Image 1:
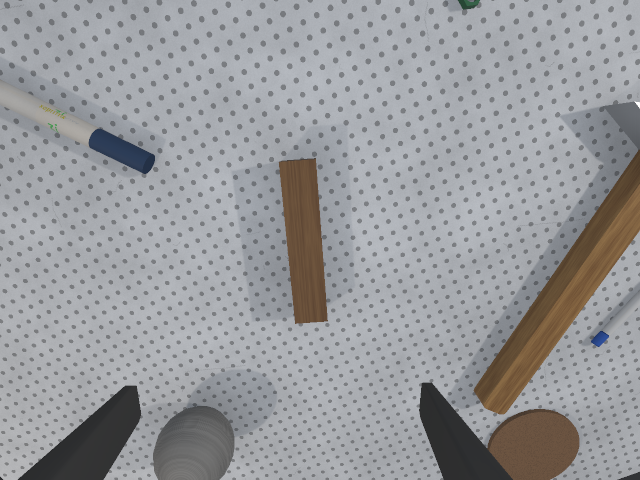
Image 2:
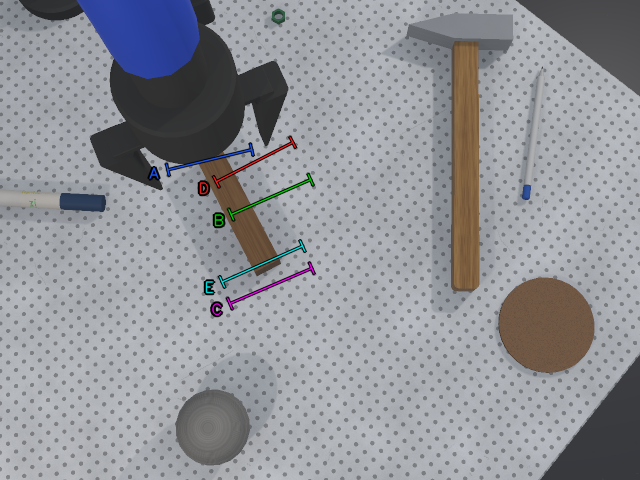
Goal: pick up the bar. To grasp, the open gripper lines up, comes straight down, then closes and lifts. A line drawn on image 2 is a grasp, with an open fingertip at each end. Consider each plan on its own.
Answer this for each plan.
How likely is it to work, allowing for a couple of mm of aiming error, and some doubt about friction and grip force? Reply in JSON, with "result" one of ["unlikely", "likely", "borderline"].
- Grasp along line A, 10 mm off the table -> {"result": "likely"}
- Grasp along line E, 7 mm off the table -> {"result": "likely"}
